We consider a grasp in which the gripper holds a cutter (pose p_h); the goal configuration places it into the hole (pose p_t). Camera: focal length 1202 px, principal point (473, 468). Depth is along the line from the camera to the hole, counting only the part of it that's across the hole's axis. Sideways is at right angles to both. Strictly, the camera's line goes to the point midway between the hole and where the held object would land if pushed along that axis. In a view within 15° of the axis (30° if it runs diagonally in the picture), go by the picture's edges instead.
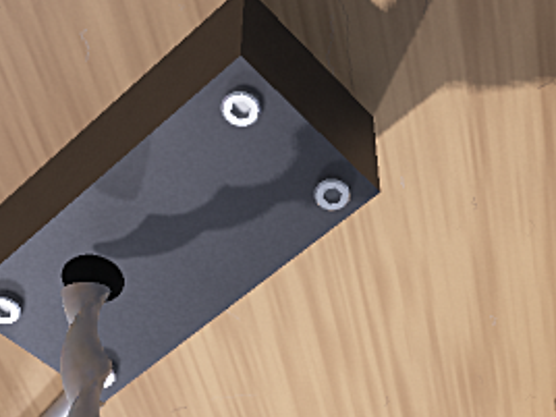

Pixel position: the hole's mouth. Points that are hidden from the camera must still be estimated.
(93, 279)
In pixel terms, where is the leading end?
(86, 290)
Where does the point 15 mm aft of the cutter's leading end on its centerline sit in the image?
(86, 350)
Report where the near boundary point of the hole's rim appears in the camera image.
(97, 255)
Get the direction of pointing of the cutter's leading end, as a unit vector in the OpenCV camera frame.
[-0.22, -0.70, 0.68]
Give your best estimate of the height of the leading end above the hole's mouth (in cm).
0.8
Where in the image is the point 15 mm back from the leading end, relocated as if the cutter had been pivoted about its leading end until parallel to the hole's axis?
(74, 351)
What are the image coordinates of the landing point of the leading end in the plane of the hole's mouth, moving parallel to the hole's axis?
(91, 260)
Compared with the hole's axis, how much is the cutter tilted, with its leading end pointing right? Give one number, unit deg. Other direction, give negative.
-6
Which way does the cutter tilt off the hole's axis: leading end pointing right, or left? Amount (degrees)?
6° left
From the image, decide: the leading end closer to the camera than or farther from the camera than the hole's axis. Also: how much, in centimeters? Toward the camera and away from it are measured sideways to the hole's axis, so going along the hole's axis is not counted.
0.4 cm closer
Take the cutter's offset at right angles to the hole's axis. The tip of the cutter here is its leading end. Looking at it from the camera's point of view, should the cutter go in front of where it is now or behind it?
behind
